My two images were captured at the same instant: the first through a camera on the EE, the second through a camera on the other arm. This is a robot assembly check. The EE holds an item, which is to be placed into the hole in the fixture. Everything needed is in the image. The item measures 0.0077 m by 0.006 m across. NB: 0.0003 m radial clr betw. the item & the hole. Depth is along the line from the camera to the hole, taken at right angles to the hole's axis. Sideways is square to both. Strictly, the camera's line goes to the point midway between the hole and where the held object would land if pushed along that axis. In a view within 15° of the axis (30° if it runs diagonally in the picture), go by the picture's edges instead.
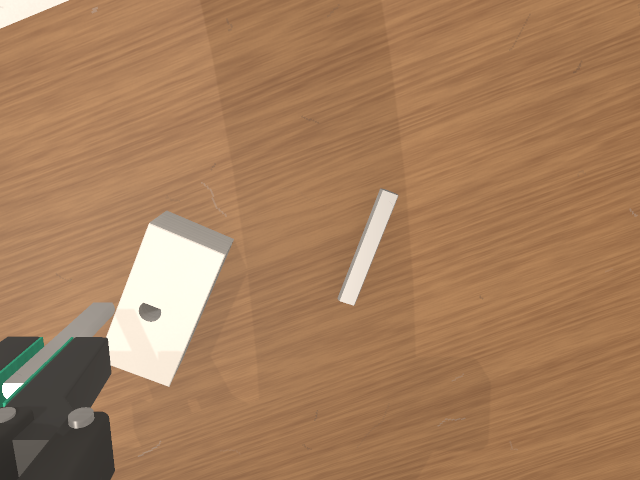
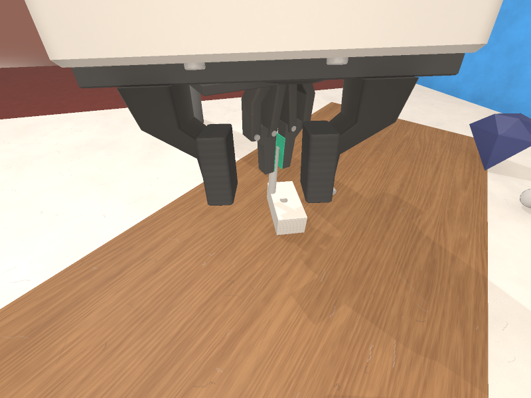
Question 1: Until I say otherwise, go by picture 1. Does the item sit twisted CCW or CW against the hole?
It sits twisted 23° CCW.
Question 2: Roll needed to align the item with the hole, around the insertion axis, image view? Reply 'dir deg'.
cw 23
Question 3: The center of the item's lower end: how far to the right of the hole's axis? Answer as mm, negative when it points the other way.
-12.7
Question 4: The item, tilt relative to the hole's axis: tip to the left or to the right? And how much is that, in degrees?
0°
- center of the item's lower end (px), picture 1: (103, 308)
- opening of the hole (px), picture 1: (150, 311)
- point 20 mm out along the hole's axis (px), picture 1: (130, 336)
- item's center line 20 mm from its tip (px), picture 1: (75, 335)
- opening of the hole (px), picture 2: (283, 200)
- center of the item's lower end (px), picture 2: (271, 191)
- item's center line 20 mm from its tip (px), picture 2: (273, 175)
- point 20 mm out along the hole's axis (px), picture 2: (285, 184)
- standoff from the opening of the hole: 11.6 mm
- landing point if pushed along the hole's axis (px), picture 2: (271, 200)
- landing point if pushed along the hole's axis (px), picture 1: (116, 295)
